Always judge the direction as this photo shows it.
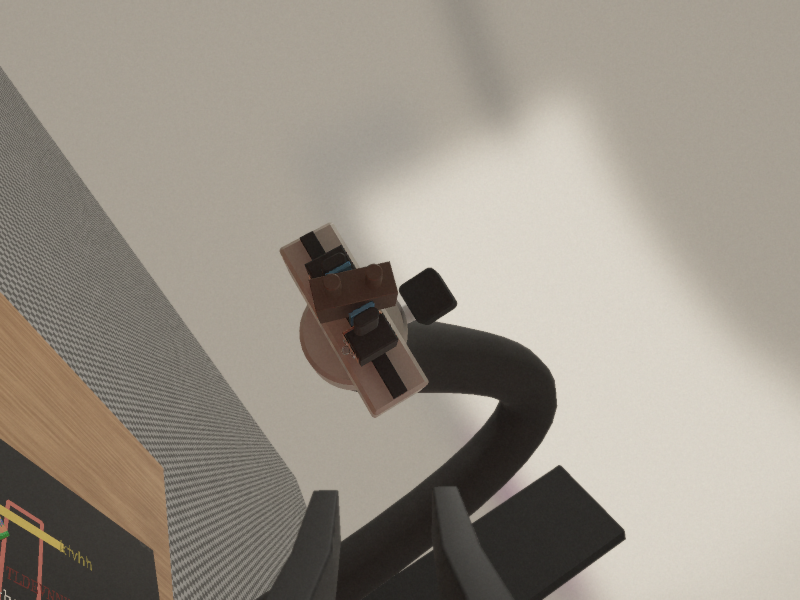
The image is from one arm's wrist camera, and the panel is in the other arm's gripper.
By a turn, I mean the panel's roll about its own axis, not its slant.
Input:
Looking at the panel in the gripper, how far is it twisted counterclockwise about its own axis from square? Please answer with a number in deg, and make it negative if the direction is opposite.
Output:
-16.4

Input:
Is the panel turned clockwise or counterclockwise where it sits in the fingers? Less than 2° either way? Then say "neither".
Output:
Clockwise
